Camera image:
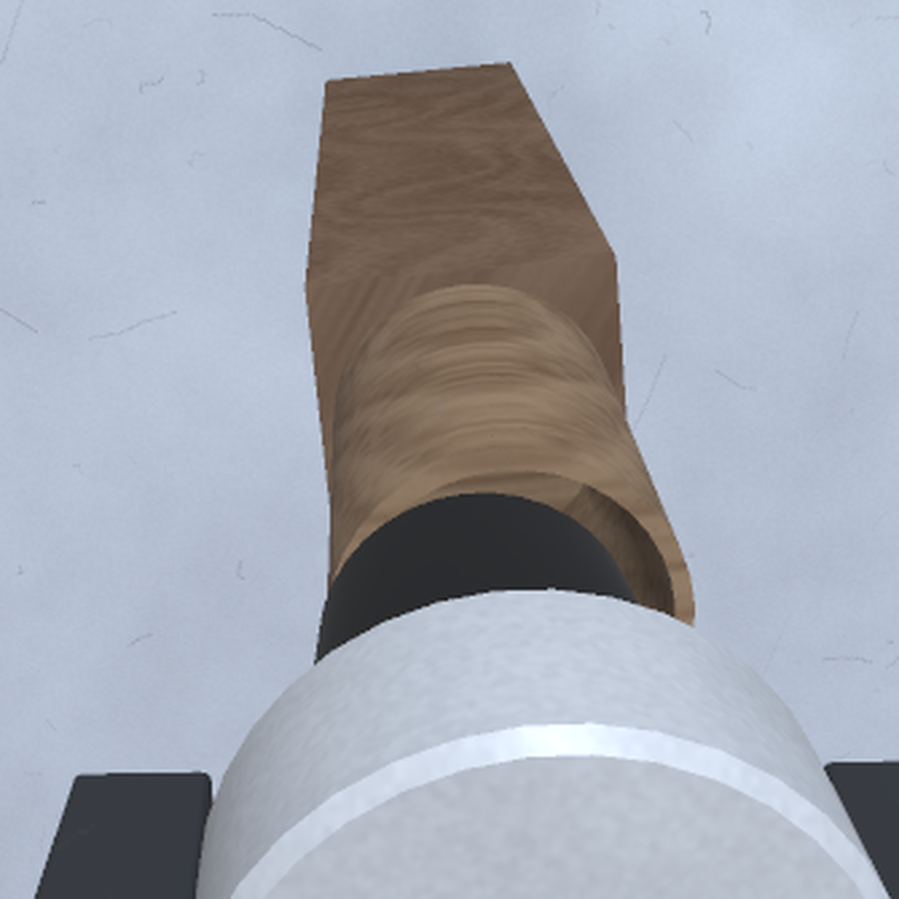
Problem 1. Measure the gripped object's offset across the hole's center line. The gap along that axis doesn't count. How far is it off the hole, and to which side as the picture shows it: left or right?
2.8 mm to the left

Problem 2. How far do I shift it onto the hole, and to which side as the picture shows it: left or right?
2.8 mm to the right

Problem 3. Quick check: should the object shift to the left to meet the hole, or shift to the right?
It should shift to the right.

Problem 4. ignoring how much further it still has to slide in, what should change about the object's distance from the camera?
make it farther

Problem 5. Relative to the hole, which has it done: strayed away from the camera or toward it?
toward
